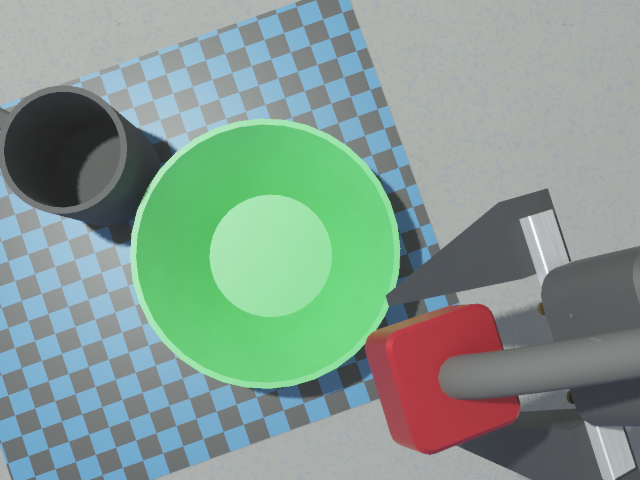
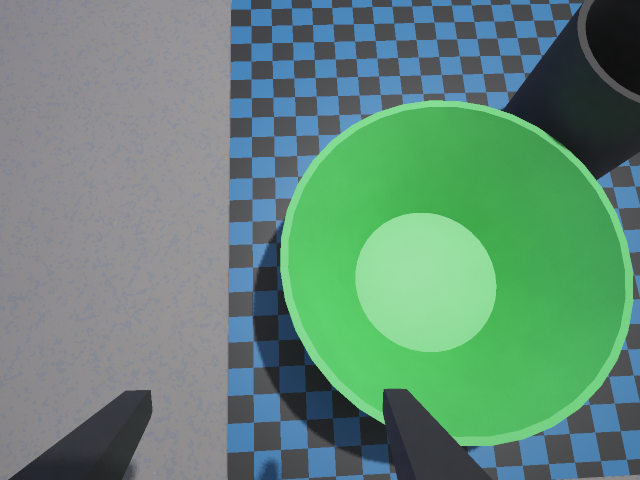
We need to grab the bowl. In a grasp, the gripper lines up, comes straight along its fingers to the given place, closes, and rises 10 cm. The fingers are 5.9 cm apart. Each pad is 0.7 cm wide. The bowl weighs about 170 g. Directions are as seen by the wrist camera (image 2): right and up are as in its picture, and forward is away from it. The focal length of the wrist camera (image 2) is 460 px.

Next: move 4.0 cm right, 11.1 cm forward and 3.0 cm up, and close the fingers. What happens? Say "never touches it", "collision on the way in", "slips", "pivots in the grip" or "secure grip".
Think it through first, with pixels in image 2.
Open fingertips: [313, 261] and [431, 261]
Their height above the table: 3.6 cm
Way in: a finger hits the bowl at [301, 282].
Answer: collision on the way in
